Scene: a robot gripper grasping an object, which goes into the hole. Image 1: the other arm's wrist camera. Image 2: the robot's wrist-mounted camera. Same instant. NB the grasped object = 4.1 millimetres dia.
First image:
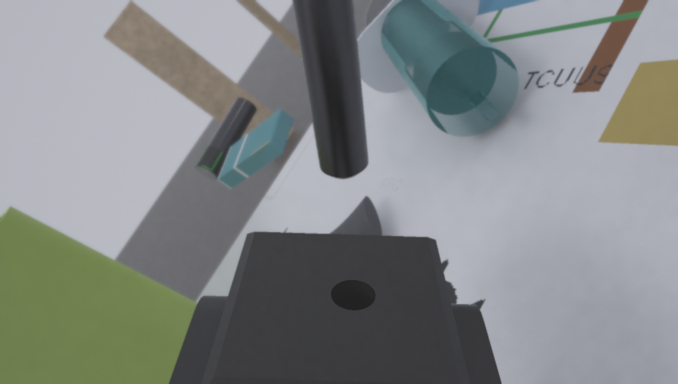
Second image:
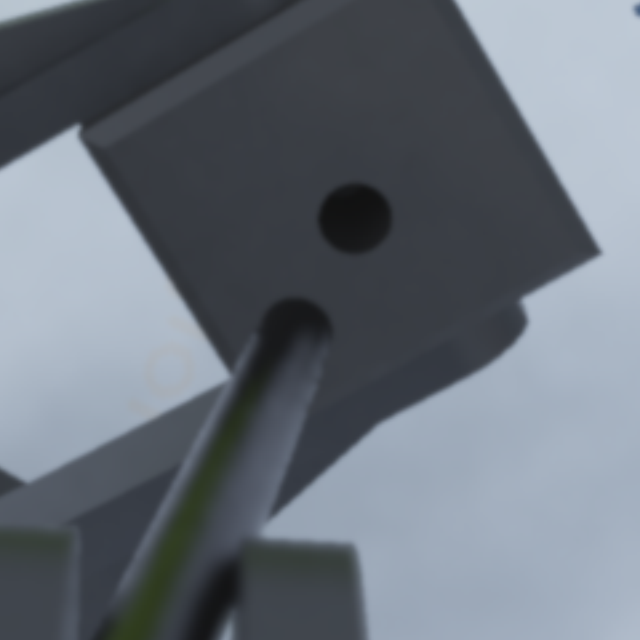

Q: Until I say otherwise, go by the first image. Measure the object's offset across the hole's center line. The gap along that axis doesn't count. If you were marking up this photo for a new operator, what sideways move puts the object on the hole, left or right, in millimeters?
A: Right, 1 mm

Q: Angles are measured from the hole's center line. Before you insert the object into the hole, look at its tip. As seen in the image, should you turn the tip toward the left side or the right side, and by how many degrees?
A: The left side, 7 degrees

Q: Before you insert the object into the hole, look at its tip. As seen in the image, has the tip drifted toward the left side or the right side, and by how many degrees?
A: The right side, 7 degrees

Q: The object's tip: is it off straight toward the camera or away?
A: Away, by 8°.

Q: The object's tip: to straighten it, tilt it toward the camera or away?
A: Toward, by 8°.

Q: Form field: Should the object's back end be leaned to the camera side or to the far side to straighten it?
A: The back end should be leaned 8° to the far side.

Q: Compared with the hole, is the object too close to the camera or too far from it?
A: Too close

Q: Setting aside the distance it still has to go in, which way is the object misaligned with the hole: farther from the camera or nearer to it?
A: Nearer

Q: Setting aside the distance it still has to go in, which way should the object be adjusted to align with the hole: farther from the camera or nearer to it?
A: Farther
